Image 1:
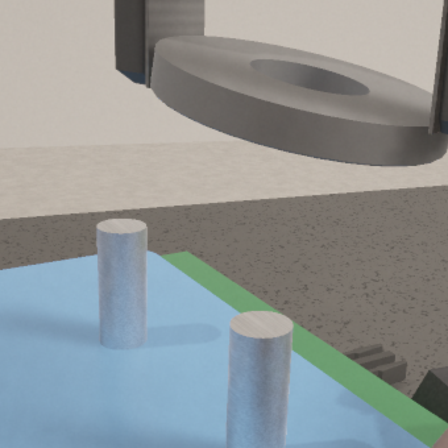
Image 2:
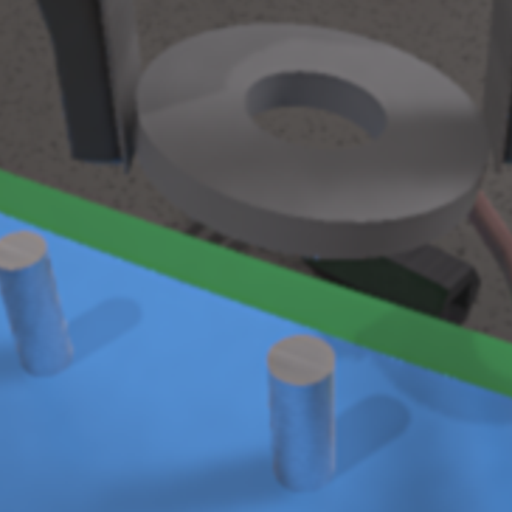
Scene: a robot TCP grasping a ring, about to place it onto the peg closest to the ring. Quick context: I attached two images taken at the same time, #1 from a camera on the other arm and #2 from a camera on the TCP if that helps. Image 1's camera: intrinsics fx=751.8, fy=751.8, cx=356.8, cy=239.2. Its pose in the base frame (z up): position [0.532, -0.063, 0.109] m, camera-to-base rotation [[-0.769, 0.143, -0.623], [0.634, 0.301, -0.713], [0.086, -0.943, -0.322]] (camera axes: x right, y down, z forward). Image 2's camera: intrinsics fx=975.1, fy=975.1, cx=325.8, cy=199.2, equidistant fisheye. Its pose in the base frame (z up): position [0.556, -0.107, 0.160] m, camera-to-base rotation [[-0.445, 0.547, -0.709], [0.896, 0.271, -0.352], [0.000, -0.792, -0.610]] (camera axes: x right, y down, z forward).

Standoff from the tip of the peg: 32.7 mm
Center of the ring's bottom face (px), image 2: [309, 145]
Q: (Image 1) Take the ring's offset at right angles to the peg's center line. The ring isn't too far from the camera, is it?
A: Yes, it is.
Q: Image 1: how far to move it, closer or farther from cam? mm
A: closer, 5.1 mm
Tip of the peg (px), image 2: [300, 359]
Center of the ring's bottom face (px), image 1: [302, 113]
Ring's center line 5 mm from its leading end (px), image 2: [315, 112]
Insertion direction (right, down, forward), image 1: [-0.09, 0.94, 0.32]
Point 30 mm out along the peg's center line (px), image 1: [271, 135]
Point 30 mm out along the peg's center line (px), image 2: [296, 192]
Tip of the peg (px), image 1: [261, 323]
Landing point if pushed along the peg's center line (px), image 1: [290, 311]
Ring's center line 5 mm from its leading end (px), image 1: [309, 80]
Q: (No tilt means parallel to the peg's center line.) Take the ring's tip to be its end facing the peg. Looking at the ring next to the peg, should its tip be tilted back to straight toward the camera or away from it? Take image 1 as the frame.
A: Its tip should be tilted back toward the camera.
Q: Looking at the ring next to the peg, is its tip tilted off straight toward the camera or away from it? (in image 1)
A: Its tip is tilted off away from the camera.
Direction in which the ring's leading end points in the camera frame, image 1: [-0.23, 0.90, 0.37]
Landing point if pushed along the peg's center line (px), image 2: [311, 327]
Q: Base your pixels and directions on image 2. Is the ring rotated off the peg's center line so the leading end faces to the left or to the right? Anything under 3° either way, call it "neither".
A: Left
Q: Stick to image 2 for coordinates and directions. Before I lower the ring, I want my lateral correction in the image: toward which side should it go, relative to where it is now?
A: The left.
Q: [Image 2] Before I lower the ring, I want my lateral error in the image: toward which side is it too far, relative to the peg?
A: The right.
